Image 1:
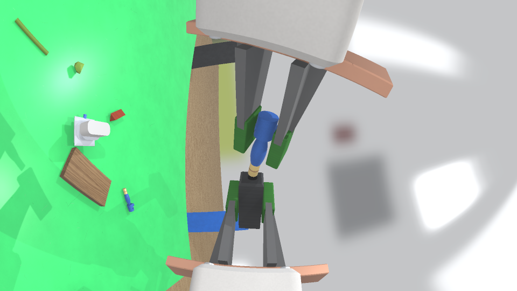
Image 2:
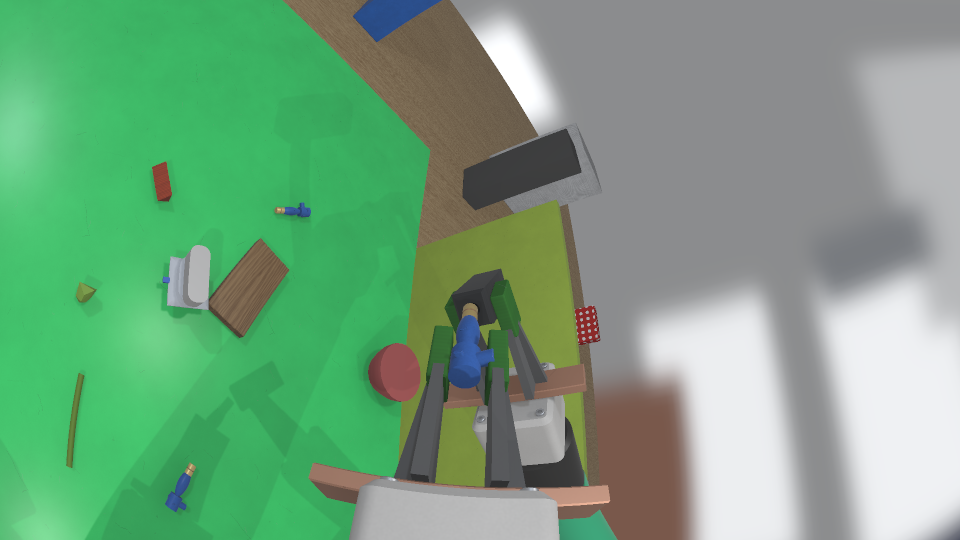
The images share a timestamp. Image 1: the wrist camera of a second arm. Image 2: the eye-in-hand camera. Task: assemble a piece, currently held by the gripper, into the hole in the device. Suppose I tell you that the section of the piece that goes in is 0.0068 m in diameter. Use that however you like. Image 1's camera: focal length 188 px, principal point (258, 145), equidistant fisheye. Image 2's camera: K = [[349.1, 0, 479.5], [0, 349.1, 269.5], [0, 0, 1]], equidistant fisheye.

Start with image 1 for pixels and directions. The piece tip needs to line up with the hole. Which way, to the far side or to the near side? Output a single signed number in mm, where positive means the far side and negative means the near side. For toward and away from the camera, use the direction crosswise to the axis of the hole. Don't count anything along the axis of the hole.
-1.2
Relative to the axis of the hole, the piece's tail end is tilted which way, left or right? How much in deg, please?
Right, 8.8 degrees
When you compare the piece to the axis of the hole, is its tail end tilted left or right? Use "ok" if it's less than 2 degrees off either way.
Right
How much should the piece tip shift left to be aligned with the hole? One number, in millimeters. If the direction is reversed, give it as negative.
0.0
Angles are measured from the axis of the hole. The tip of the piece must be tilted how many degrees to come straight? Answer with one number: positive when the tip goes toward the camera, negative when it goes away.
+15.3°
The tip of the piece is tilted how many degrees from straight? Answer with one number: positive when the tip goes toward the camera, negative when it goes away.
-15.3°
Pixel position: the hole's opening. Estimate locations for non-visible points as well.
(252, 177)
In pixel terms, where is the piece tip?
(252, 173)
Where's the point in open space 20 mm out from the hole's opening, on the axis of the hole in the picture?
(253, 151)
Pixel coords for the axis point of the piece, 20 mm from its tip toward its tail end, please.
(258, 151)
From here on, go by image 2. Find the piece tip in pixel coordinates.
(470, 309)
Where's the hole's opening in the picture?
(472, 309)
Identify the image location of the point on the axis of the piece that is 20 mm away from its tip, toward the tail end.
(468, 334)
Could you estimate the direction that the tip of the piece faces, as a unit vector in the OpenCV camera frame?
[0.02, -0.42, 0.91]
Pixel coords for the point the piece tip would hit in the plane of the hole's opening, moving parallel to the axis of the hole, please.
(471, 307)
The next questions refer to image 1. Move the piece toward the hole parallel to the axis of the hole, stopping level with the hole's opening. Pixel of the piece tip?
(252, 176)
